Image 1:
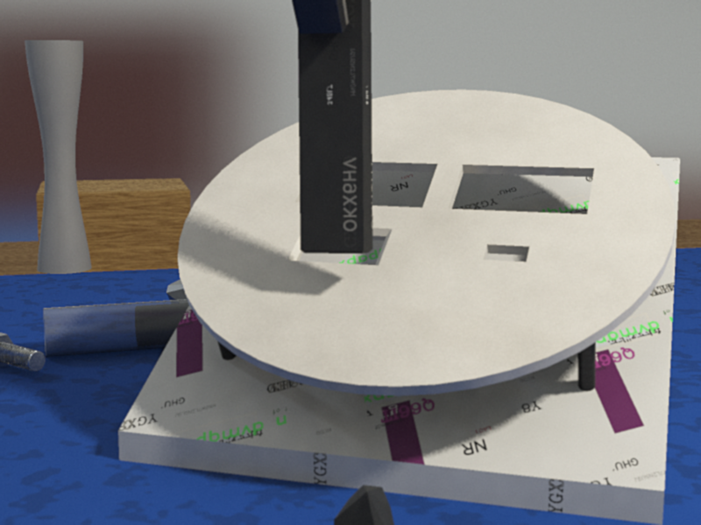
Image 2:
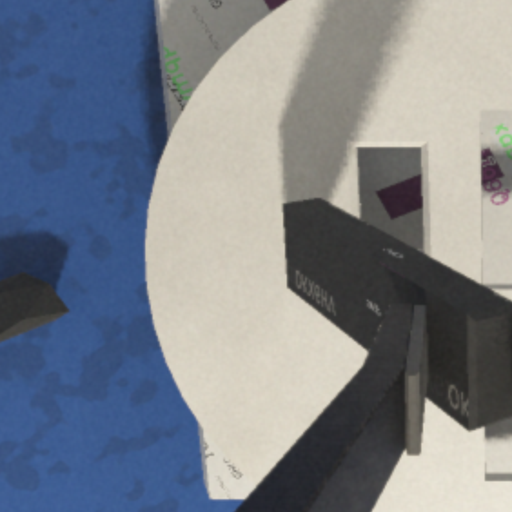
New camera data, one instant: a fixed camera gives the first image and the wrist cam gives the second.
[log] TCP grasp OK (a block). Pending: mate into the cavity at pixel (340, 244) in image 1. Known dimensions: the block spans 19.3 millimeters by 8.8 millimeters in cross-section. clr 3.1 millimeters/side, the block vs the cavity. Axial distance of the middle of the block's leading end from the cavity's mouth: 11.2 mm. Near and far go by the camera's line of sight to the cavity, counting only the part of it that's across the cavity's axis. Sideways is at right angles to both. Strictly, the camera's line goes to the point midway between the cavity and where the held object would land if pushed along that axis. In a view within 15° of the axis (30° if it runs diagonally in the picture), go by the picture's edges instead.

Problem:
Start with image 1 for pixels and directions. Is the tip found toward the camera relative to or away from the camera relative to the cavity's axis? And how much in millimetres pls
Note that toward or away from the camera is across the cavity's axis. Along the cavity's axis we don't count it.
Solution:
toward, 19.0 mm

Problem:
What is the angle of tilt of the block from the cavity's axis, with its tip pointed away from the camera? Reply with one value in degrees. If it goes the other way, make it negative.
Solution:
-34

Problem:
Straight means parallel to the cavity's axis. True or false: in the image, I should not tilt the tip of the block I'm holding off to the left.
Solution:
True

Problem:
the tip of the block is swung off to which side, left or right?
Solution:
left
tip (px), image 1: (336, 252)
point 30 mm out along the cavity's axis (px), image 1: (326, 163)
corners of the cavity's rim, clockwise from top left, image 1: (308, 228), (385, 231), (374, 261), (294, 257)
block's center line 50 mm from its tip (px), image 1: (335, 79)
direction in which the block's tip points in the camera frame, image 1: [0.01, 1.00, 0.06]
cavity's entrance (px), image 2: (389, 202)
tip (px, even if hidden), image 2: (302, 241)
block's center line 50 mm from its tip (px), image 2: (407, 311)
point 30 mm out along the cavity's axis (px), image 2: (369, 248)
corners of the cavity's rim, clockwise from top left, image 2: (354, 148), (420, 148), (423, 254), (359, 253)
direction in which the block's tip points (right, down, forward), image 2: [-0.52, -0.18, 0.83]
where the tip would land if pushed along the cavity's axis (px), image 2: (312, 224)
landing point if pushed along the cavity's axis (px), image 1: (342, 282)

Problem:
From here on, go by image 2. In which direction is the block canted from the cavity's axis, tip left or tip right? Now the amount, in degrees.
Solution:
left, 28 degrees

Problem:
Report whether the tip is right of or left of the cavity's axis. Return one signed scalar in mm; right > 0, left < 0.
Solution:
-13.3

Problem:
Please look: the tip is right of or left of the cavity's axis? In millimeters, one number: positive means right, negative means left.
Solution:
-13.3
